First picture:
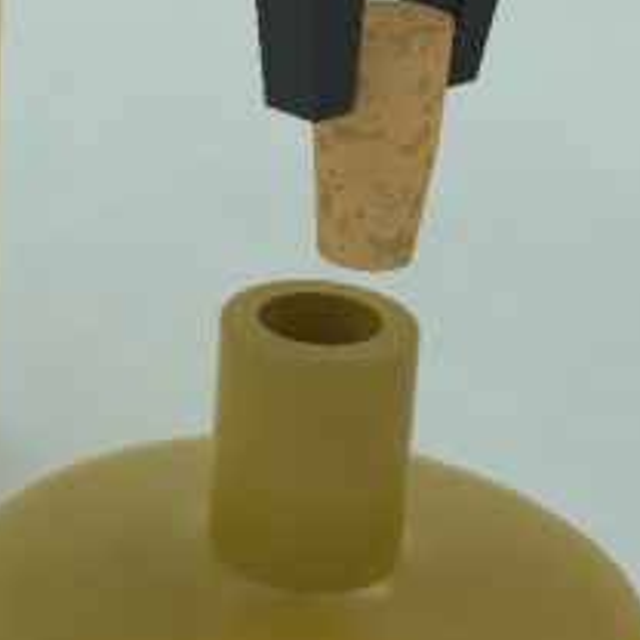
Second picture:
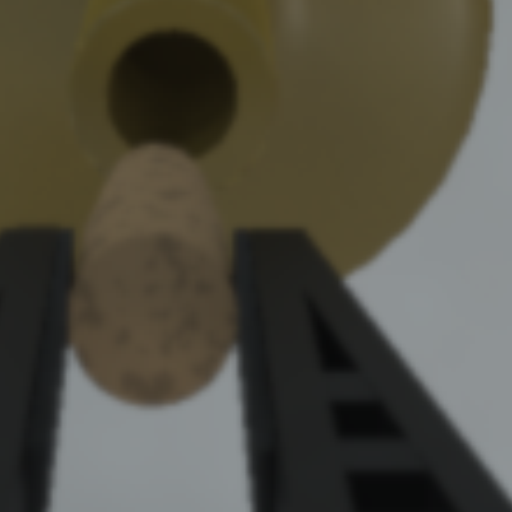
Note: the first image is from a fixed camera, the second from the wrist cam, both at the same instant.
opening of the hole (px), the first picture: (320, 318)
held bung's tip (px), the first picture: (364, 253)
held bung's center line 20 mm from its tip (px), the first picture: (384, 38)
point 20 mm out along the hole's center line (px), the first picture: (335, 113)
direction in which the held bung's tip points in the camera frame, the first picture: [-0.05, 0.96, 0.27]
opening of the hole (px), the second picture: (172, 96)
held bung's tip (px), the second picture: (156, 196)
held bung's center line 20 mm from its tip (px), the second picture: (152, 307)
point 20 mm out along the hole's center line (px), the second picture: (165, 183)
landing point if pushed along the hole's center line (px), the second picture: (159, 158)
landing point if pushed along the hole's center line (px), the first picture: (357, 341)
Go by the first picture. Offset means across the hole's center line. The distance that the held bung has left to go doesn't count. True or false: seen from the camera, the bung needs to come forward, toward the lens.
False
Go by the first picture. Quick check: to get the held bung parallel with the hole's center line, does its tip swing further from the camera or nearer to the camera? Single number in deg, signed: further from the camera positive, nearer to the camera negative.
+1
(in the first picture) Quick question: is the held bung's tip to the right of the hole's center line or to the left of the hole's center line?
right
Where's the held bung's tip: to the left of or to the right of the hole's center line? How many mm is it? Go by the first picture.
right, 3.5 mm
